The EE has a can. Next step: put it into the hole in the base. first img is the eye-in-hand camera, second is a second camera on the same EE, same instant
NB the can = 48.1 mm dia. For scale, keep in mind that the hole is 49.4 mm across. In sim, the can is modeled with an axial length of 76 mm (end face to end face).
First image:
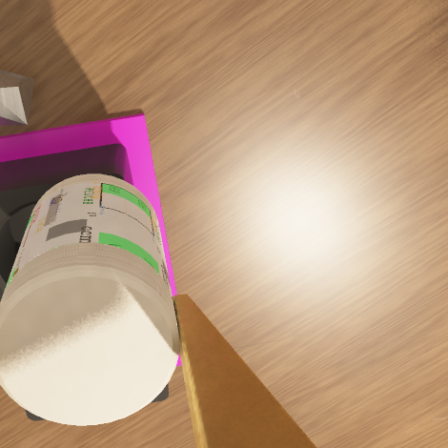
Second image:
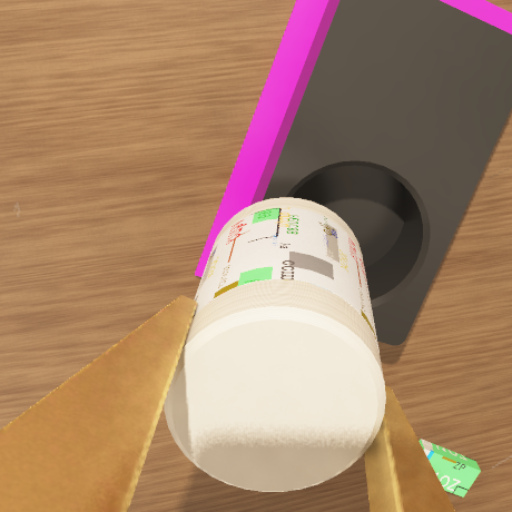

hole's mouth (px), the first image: (57, 259)
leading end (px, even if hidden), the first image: (94, 233)
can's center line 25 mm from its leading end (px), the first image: (92, 263)
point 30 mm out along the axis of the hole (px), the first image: (46, 304)
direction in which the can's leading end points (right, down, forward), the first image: [-0.11, -0.35, 0.93]
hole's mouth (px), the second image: (352, 238)
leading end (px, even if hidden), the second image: (287, 266)
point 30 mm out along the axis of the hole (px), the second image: (366, 272)
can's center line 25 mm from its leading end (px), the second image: (284, 302)
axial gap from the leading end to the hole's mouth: 8.9 mm
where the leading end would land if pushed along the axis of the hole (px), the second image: (286, 257)
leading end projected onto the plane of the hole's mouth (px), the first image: (96, 222)

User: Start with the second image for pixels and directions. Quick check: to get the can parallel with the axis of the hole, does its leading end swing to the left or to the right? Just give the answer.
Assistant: left

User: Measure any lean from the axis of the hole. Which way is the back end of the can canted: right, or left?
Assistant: It's canted left.

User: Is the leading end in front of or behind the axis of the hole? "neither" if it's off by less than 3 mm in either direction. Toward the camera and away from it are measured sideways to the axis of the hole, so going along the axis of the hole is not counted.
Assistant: neither

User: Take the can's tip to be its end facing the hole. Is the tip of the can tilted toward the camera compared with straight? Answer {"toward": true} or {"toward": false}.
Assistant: {"toward": true}

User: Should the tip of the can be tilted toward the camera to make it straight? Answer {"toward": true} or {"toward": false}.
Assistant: {"toward": false}

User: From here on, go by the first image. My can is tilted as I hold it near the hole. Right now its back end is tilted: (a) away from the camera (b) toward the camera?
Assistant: b
